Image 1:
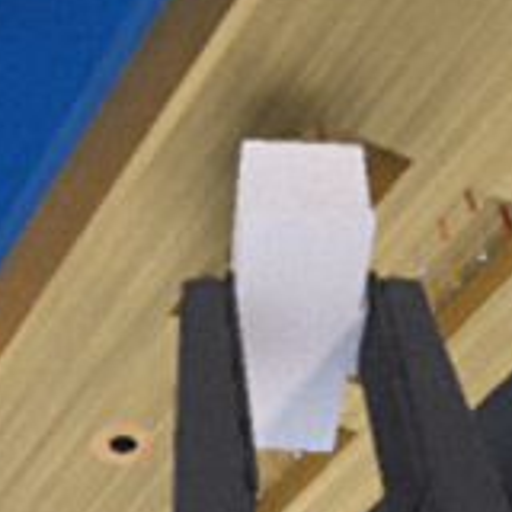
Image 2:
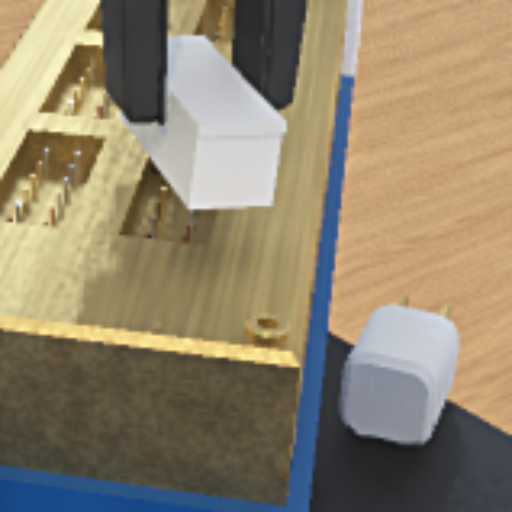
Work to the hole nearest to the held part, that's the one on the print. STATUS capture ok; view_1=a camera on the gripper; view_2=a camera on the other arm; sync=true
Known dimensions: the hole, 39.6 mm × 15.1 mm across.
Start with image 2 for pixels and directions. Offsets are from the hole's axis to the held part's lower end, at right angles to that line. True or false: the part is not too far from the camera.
True
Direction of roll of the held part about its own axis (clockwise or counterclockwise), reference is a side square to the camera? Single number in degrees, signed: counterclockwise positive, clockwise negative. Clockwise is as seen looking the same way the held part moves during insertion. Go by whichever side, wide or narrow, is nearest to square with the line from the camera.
22
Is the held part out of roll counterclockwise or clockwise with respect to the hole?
Counterclockwise
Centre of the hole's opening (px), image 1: (284, 241)
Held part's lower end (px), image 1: (286, 259)
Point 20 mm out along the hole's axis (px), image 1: (298, 345)
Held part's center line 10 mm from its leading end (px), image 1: (289, 311)
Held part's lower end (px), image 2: (191, 160)
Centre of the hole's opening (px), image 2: (179, 190)
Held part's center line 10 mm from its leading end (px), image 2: (197, 107)
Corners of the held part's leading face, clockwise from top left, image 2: (119, 118), (194, 116), (271, 207), (188, 211)
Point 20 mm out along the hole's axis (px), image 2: (185, 85)
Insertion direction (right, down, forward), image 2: [-0.03, 0.92, 0.40]
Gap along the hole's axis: 7 mm
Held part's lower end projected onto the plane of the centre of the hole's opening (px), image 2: (189, 198)
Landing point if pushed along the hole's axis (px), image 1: (281, 223)
